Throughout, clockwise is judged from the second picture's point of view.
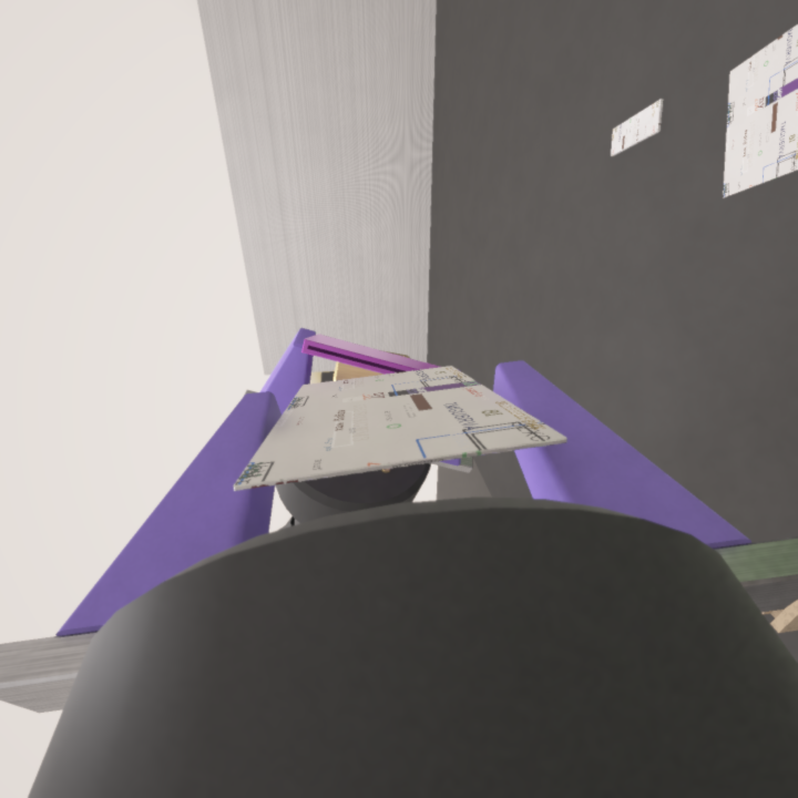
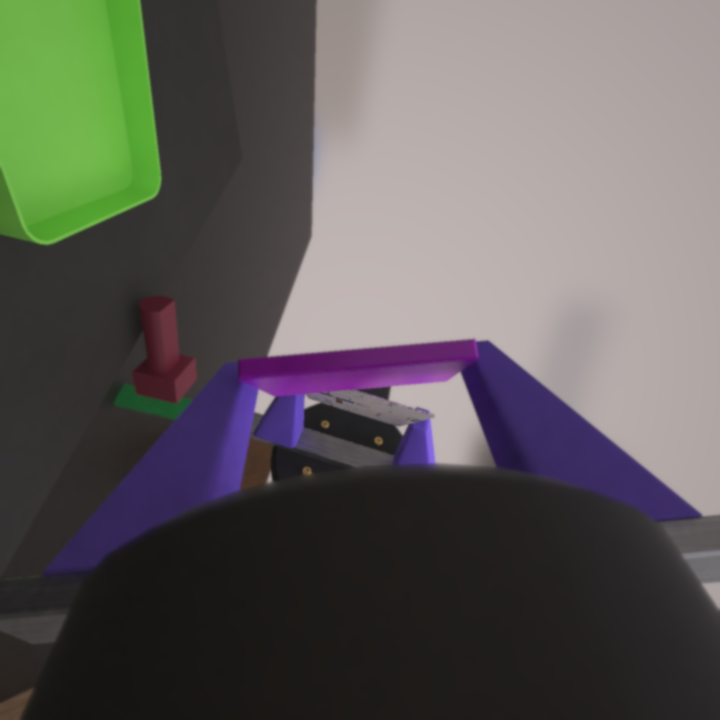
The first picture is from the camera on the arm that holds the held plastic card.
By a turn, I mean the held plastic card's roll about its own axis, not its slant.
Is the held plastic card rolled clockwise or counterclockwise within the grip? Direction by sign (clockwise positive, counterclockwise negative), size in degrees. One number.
0.0

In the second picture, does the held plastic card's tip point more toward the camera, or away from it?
Toward
